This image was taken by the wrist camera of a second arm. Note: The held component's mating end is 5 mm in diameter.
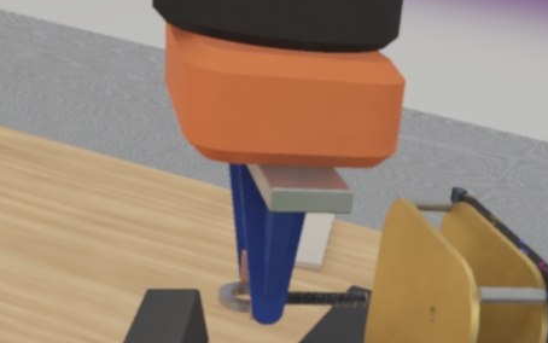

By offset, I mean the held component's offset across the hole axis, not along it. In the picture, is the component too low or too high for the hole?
It's too high in the picture.
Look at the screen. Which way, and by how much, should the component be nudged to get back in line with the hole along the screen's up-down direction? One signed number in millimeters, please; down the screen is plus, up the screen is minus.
+4.5 mm
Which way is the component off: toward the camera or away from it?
Away from the camera, 9.4 mm.
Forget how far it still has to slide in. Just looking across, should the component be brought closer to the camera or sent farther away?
closer
